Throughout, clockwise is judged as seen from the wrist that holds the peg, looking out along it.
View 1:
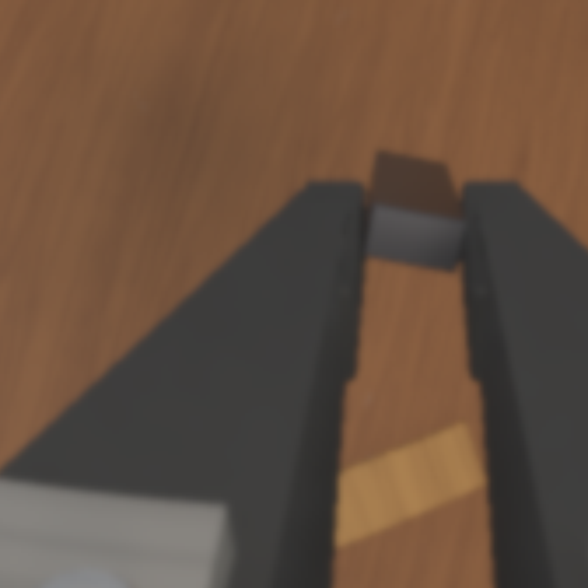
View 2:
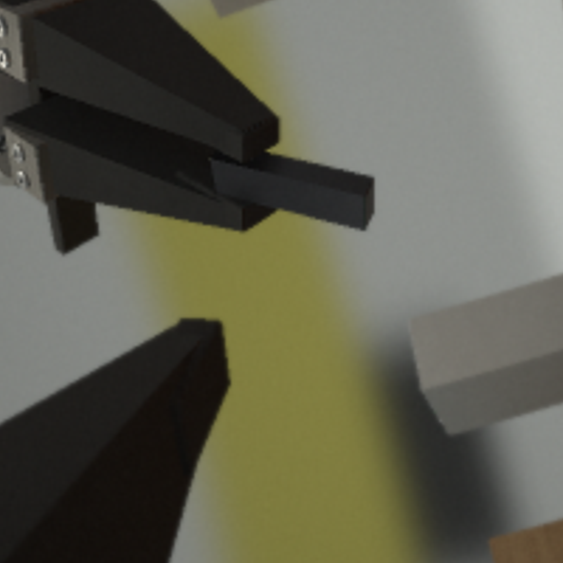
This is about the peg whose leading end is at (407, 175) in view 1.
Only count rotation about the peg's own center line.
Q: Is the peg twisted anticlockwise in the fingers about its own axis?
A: No
